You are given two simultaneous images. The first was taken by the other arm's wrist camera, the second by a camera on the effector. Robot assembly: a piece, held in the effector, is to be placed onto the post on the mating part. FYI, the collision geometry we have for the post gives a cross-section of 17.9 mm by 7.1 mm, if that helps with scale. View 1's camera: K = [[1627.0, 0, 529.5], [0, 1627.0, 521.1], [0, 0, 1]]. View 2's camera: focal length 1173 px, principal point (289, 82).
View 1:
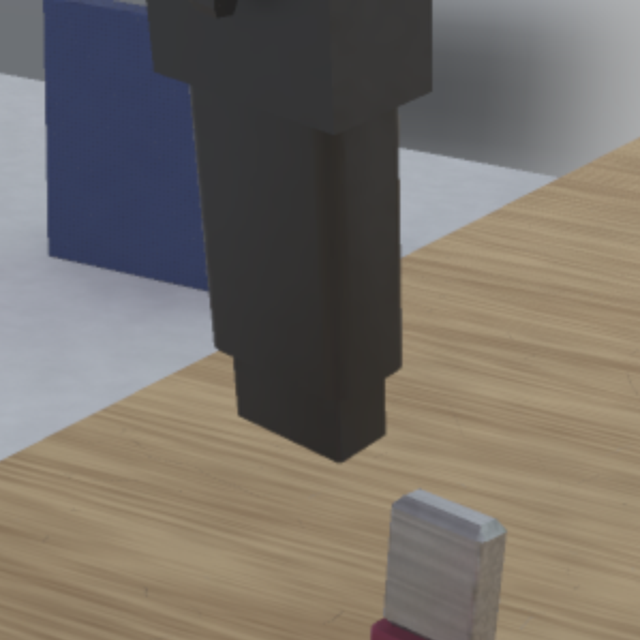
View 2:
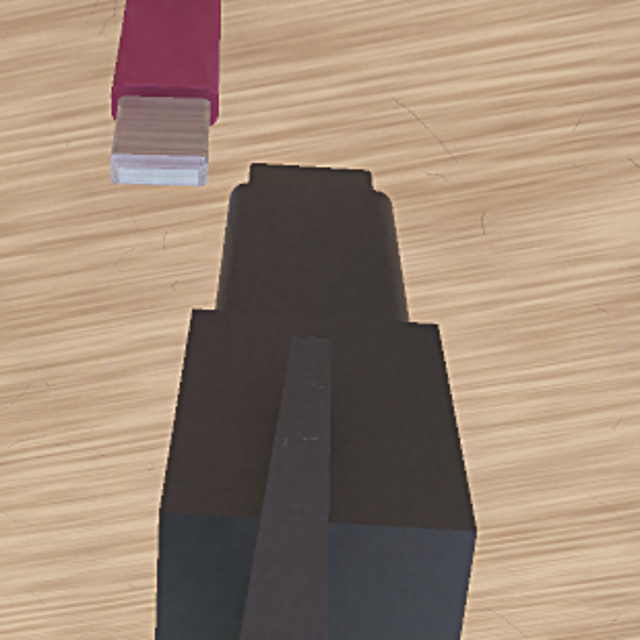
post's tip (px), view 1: (449, 506)
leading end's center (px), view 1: (311, 425)
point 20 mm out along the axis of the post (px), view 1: (461, 380)
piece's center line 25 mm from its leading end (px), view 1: (303, 282)
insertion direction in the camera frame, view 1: [-0.10, 0.91, 0.41]
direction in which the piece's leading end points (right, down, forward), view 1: [-0.03, 0.81, 0.59]
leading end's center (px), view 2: (308, 193)
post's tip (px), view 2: (158, 176)
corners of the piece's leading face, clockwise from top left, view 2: (250, 161), (372, 169), (366, 224), (246, 216)
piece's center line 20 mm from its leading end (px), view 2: (309, 248)
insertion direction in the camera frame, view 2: [-0.04, -0.55, 0.83]
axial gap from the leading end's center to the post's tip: 4.7 mm
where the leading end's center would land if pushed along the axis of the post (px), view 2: (307, 177)
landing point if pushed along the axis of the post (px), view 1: (310, 453)
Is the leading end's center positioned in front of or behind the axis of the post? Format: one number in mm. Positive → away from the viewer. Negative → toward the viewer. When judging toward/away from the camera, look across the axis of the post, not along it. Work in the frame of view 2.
+0.2
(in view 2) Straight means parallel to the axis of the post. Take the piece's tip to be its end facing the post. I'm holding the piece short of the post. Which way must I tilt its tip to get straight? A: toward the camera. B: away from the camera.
A
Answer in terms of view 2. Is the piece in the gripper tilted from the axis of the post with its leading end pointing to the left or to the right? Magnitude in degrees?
3° right
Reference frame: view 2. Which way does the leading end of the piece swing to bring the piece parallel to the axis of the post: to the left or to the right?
left
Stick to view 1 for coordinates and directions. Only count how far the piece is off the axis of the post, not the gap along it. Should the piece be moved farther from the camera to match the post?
No
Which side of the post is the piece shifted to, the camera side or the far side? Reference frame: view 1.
The far side, 16.6 mm.
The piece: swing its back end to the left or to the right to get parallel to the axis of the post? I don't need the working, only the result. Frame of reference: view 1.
right
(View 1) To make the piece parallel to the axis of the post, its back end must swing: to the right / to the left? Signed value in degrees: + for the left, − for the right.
-5
